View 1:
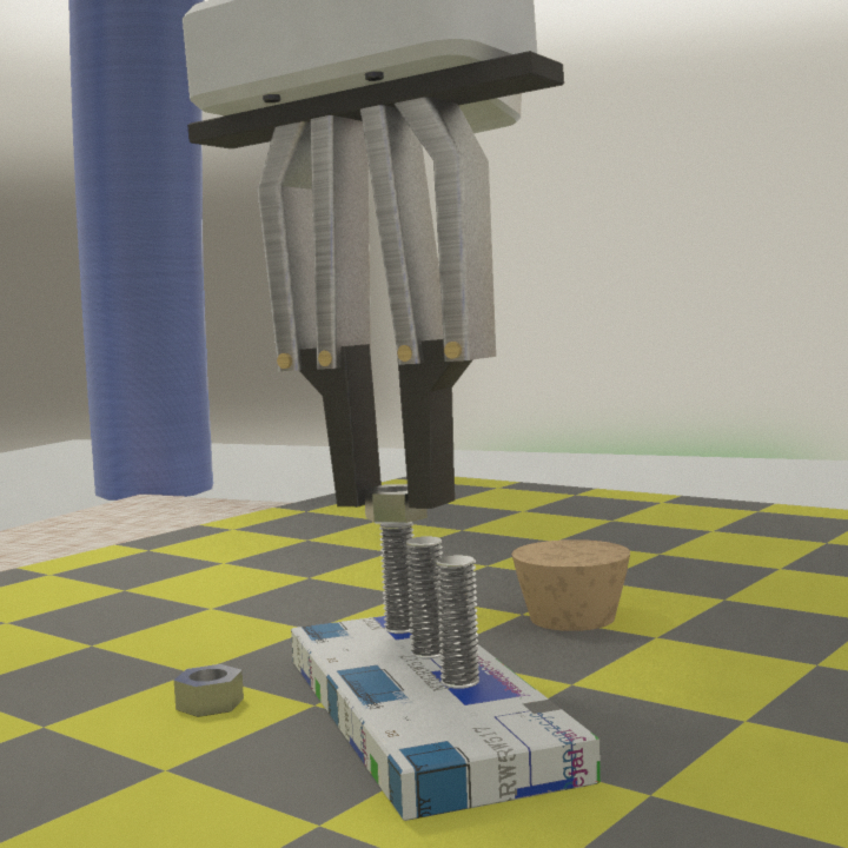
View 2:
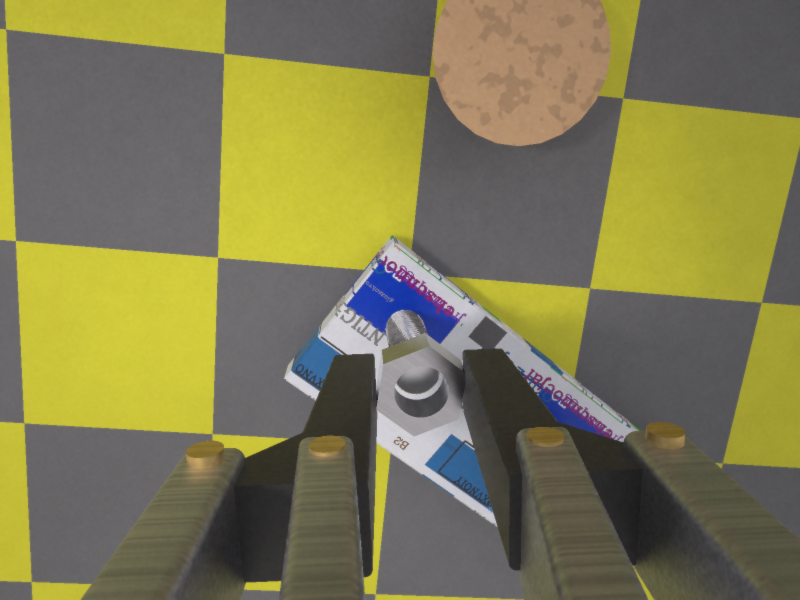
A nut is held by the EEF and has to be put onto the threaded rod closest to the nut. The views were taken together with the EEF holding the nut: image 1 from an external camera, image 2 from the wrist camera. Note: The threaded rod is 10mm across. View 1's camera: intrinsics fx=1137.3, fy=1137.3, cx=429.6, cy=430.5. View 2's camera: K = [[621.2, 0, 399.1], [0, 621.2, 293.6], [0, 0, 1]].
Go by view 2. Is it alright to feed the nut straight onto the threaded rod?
Yes. It's lined up and straight, so push it straight on.
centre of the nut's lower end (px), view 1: [396, 517]
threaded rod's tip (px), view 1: [396, 523]
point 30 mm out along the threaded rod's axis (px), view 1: [391, 421]
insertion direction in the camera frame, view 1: [0.04, 0.99, 0.12]
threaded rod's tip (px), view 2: [416, 372]
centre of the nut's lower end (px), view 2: [417, 375]
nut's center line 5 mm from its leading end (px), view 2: [419, 385]
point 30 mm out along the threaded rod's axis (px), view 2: [434, 441]
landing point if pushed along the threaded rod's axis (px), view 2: [416, 372]
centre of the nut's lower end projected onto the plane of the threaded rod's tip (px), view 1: [396, 523]
